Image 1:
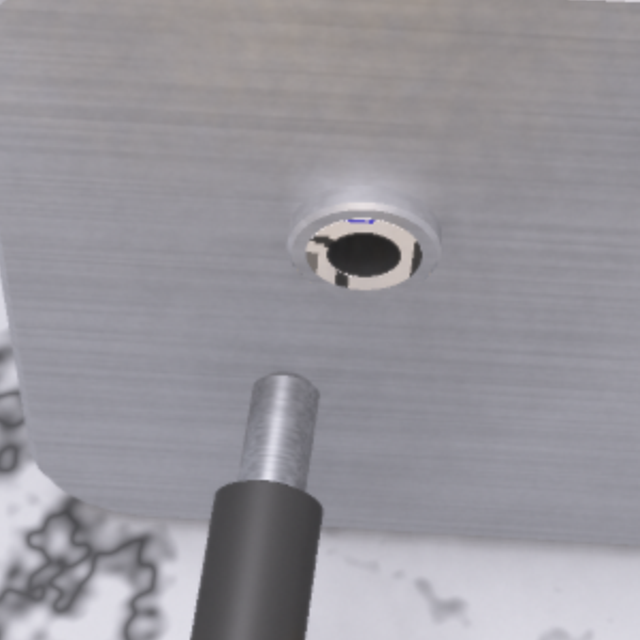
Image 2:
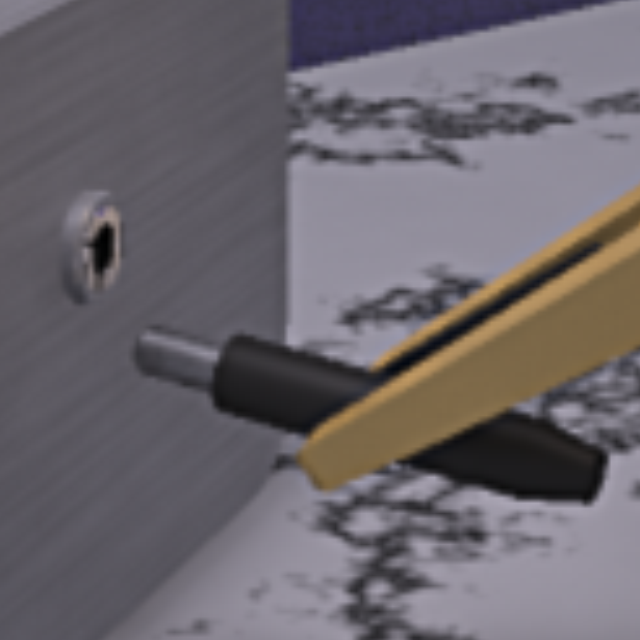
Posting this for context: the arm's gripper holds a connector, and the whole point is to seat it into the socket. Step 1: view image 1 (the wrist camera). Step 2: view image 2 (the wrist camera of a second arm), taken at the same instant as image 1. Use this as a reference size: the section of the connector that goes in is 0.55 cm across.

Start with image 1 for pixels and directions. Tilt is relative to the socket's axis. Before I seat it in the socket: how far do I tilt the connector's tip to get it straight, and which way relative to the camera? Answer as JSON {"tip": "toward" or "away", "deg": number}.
{"tip": "away", "deg": 4.6}
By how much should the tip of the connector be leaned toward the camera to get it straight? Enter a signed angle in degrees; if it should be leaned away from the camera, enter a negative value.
-4.6°
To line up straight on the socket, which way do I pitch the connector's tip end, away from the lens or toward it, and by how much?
Away from the lens, 4.6°
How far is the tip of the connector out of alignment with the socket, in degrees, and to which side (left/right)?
4.8 degrees, right
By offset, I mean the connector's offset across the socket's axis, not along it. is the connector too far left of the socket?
yes
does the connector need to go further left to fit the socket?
no
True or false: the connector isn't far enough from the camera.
False
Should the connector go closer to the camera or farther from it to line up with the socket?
Closer
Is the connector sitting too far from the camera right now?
Yes
